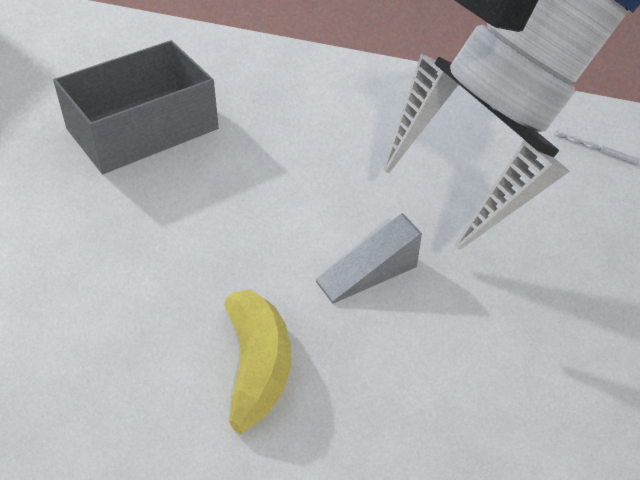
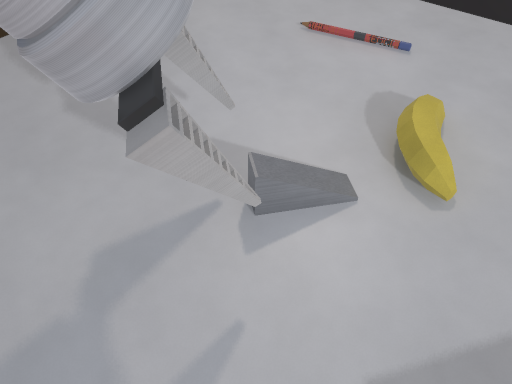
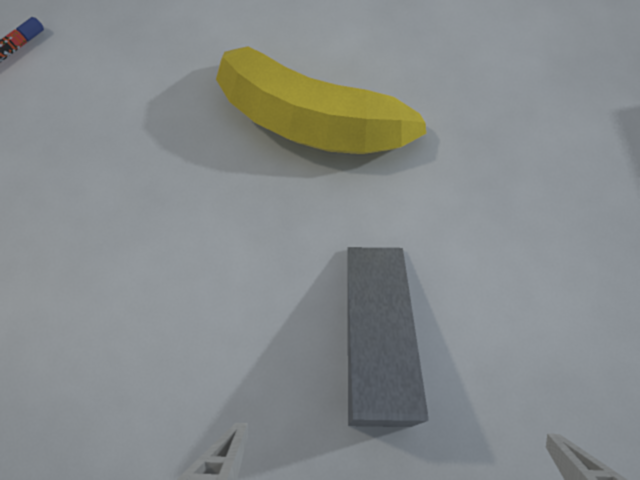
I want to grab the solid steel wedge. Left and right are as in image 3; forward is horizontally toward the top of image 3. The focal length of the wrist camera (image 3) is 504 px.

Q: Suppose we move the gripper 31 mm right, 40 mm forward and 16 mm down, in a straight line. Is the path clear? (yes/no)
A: yes
